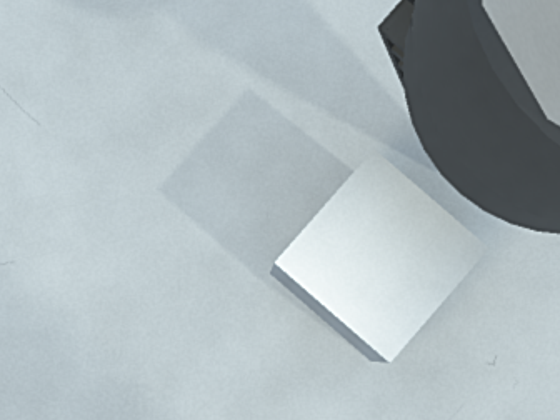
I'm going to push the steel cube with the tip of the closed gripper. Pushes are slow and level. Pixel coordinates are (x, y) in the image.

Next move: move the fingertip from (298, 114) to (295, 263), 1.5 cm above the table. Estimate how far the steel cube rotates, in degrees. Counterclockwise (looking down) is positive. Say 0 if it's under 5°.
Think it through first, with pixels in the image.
In the image, it goes mostly down.
The center of mass is at (372, 261).
The push's line passes left of the center of mass.
Pushing down, left of the center of mass, turns it counterclockwise.
Answer: 22
